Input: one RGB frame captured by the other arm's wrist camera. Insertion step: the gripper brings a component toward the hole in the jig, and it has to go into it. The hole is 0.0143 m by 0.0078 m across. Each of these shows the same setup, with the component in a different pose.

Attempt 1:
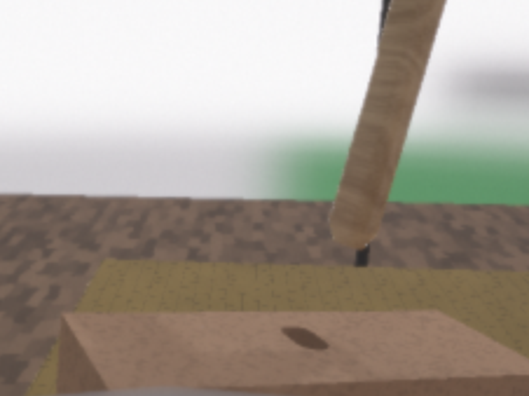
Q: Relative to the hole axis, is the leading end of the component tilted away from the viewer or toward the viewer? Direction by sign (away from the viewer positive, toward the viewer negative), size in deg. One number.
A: -6
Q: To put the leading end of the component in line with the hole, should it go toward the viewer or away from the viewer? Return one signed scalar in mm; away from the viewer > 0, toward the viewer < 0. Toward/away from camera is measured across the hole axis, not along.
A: -3
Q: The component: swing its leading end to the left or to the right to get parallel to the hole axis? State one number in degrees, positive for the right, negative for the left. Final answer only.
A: +5
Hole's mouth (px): [304, 337]
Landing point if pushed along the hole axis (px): [329, 337]

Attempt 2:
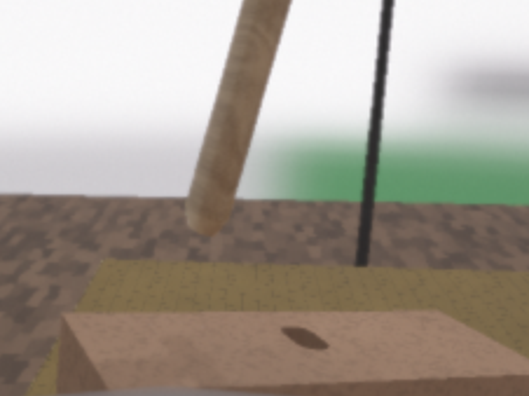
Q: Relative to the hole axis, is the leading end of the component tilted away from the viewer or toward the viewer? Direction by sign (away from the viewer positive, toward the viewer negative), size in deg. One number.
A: -4
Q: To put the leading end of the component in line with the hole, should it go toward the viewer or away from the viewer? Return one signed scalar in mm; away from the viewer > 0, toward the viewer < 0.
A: +11
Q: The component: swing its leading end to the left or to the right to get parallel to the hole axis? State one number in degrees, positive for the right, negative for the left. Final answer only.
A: +8
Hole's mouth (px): [304, 337]
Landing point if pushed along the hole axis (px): [187, 336]

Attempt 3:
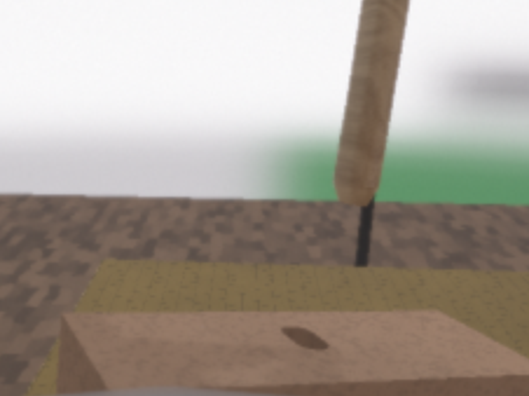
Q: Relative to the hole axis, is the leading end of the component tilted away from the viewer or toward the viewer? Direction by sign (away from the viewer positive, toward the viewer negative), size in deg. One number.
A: -5
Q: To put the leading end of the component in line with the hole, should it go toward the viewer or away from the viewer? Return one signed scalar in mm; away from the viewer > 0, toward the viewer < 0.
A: -3
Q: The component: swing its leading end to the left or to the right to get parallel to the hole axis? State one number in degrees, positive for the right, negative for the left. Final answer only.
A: -2
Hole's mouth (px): [304, 337]
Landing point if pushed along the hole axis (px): [325, 337]

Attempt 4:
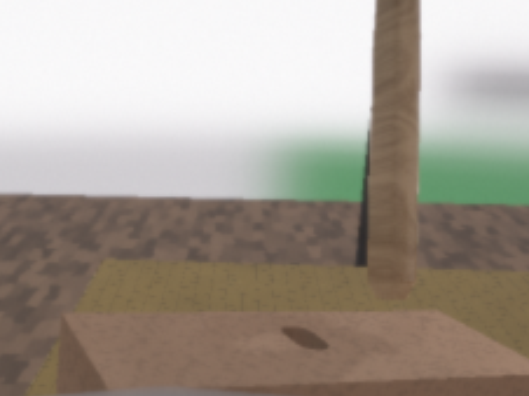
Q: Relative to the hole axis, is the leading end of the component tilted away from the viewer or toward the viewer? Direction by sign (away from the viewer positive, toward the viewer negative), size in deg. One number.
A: -14
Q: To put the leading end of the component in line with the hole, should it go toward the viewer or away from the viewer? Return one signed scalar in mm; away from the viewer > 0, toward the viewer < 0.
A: -8
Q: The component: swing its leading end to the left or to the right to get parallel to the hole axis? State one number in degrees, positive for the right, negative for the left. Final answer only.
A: -10
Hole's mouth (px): [304, 337]
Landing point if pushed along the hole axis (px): [381, 340]

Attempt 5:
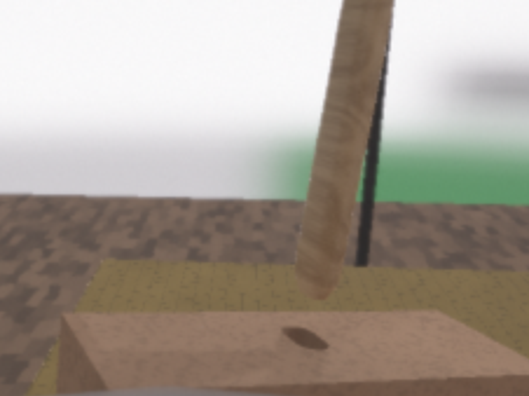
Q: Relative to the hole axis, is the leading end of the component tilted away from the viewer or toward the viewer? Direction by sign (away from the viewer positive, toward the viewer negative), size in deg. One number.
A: 0
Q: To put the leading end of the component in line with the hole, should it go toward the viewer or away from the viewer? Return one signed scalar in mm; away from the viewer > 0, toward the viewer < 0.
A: 0
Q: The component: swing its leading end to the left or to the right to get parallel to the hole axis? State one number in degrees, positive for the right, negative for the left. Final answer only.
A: 0
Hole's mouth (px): [304, 337]
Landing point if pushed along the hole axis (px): [304, 337]

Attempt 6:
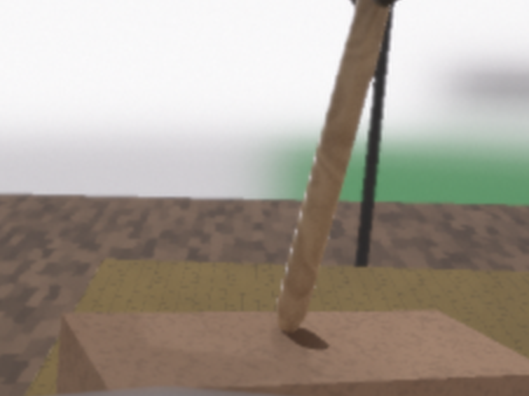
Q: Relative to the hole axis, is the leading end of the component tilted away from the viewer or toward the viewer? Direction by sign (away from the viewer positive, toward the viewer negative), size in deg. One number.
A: +8
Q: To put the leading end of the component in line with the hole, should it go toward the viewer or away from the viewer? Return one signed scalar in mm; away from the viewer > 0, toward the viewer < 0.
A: -2
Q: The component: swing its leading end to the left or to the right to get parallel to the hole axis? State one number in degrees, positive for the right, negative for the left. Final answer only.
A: +4
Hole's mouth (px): [304, 337]
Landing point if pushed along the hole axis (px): [285, 332]

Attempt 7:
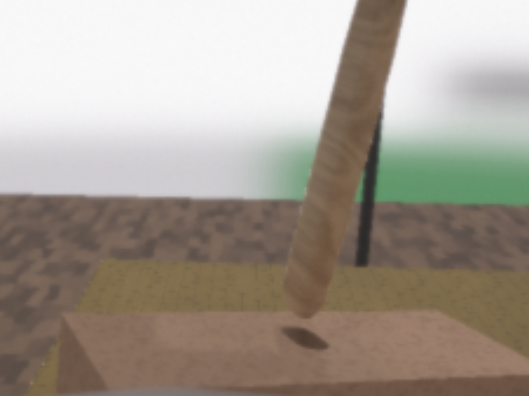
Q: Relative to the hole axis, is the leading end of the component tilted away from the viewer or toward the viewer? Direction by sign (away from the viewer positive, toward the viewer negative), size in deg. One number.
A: +6
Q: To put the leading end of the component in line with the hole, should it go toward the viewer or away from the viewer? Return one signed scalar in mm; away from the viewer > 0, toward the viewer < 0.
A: -4
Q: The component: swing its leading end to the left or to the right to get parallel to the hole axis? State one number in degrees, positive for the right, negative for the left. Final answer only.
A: +4
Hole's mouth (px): [304, 337]
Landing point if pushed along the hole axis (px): [295, 330]
